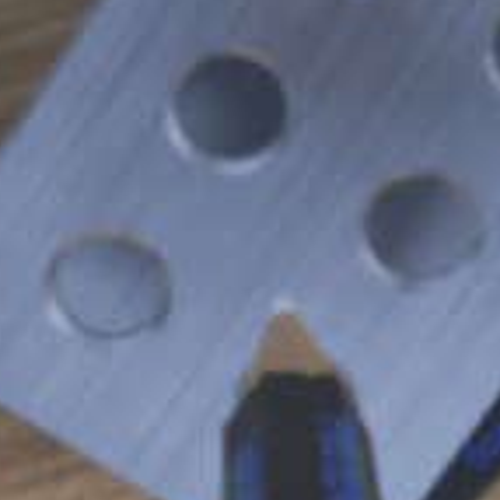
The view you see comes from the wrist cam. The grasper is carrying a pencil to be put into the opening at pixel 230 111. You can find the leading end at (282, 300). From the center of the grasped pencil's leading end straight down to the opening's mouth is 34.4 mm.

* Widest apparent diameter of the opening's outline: 113 px
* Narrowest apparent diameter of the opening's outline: 108 px
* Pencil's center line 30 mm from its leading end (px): (298, 460)
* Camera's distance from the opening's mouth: 20.7 cm
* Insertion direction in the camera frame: [0.00, -0.24, 0.97]
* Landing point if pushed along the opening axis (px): (291, 177)
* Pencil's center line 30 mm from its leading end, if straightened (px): (272, 454)

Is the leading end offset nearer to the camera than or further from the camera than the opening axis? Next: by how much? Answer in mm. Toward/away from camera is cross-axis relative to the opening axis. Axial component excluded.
Further, 6.1 mm

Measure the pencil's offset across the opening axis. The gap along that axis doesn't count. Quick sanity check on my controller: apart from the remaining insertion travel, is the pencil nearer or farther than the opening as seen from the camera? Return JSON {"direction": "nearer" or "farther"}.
{"direction": "farther"}

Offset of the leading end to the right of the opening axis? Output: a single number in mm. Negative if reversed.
6.9
